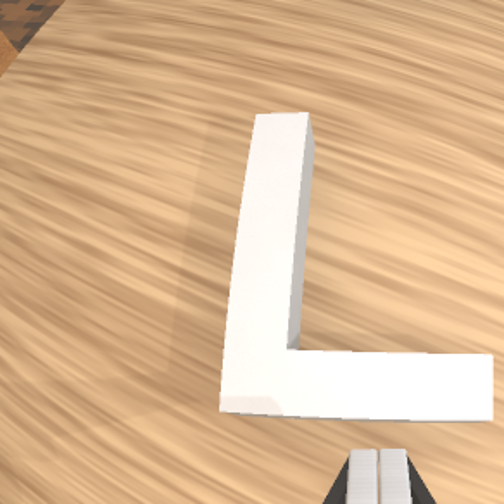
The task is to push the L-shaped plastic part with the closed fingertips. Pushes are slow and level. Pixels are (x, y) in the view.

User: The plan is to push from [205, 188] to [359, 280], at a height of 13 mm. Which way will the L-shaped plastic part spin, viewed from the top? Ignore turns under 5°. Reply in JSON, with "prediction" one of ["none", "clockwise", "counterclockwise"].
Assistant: {"prediction": "clockwise"}
